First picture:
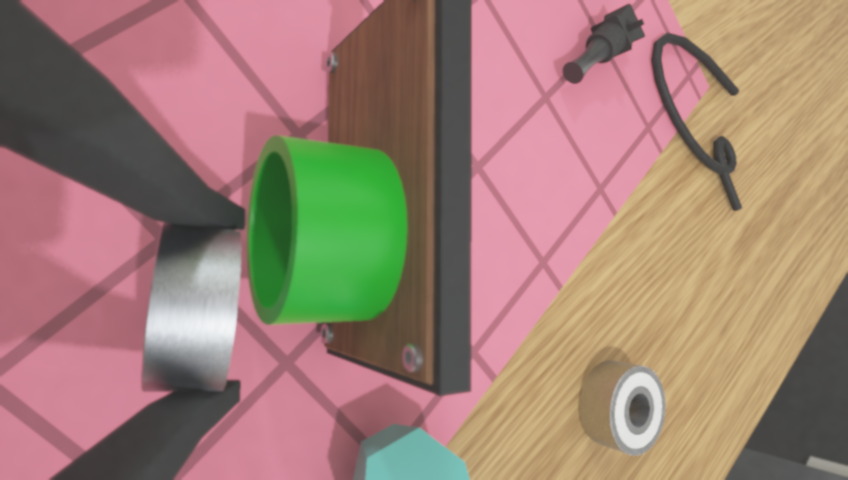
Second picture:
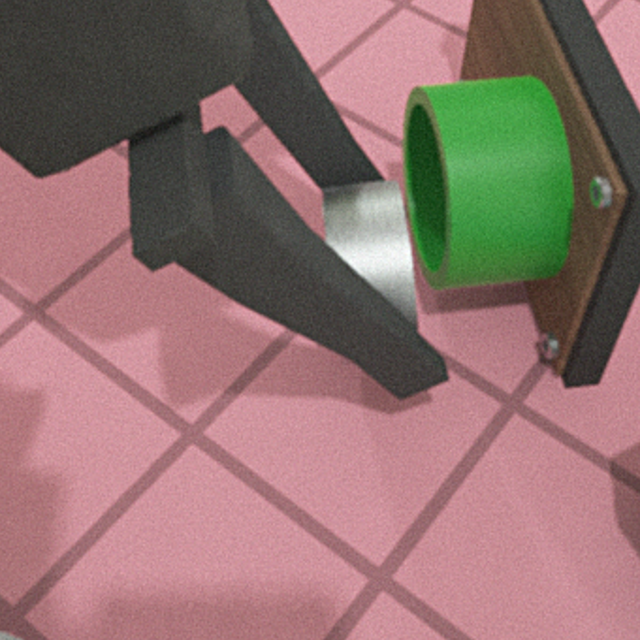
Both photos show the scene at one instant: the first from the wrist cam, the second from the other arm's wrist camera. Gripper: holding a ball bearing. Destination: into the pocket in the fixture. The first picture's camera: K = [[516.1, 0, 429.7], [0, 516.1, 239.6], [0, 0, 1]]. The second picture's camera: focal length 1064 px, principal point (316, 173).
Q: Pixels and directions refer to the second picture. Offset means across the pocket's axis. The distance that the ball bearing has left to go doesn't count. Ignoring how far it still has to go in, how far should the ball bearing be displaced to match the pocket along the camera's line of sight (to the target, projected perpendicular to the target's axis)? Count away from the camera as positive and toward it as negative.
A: +10 mm
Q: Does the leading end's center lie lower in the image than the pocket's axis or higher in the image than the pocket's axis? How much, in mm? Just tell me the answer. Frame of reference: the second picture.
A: 18 mm lower
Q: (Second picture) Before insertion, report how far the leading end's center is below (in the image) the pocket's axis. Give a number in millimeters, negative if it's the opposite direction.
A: 18
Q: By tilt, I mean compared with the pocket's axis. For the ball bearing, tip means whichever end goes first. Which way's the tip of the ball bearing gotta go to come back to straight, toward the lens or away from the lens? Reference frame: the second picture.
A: Away
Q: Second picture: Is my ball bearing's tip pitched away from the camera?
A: No.
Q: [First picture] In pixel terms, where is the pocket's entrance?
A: (268, 229)
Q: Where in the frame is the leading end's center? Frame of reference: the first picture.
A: (230, 308)
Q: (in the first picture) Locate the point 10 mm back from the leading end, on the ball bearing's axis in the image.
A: (187, 306)
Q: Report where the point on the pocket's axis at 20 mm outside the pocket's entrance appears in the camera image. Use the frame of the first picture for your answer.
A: (184, 226)
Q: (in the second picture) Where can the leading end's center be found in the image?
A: (407, 267)
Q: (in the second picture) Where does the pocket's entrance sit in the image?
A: (424, 187)
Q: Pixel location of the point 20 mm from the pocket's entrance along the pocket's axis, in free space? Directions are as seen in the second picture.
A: (343, 195)
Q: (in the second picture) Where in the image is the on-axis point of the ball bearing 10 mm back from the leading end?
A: (364, 272)
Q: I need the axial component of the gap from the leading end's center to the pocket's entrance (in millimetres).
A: 8
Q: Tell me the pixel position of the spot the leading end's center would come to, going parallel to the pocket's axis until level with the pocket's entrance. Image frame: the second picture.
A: (442, 263)
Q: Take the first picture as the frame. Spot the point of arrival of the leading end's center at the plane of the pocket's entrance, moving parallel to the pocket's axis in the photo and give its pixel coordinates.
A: (262, 307)
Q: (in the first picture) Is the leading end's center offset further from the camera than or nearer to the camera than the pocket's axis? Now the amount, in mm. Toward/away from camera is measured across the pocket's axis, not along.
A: 3 mm further
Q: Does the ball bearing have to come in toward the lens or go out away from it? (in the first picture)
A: in
